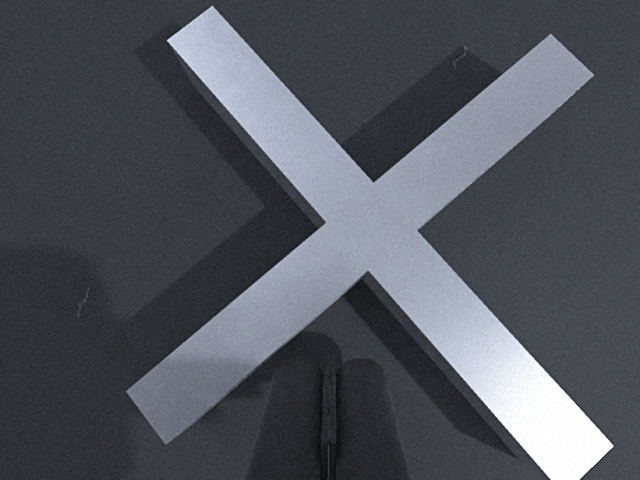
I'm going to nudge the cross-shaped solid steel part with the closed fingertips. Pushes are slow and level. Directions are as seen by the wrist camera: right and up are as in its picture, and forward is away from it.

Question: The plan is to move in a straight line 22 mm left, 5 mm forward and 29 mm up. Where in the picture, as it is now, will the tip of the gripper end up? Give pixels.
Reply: [251, 266]

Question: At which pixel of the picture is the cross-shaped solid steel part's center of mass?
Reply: [367, 234]

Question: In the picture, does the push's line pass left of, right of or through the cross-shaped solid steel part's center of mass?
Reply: Left of it

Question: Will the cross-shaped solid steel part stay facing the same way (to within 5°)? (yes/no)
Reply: no
